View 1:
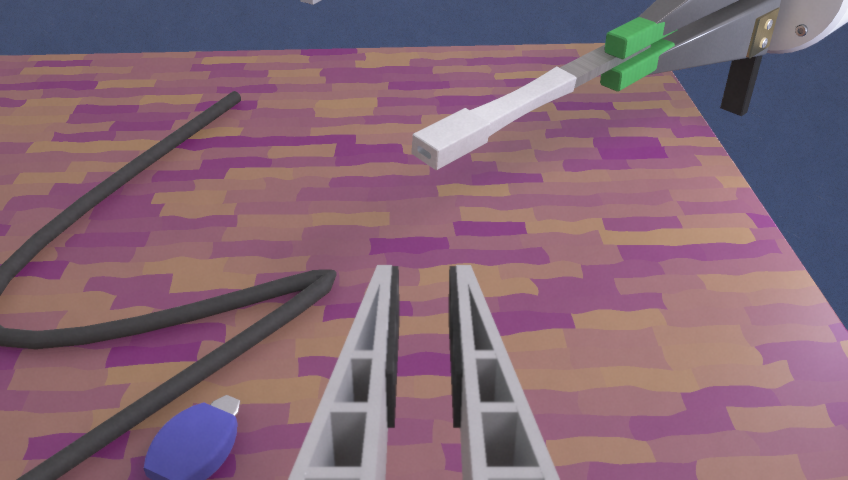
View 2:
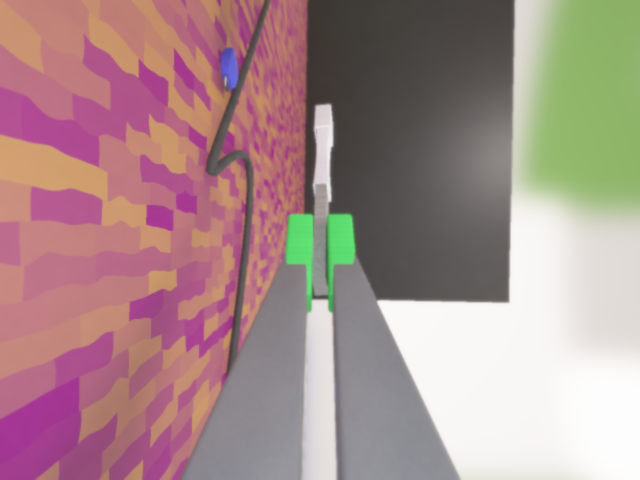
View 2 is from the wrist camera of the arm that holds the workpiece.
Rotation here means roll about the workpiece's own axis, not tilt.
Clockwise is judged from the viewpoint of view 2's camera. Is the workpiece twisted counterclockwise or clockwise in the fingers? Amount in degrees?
counterclockwise, 6.4 deg
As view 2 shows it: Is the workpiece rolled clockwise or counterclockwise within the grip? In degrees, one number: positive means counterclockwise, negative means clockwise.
6.4
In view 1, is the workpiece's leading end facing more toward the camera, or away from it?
toward
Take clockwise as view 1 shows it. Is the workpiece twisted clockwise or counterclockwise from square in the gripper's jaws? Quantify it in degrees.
clockwise, 6.4 deg
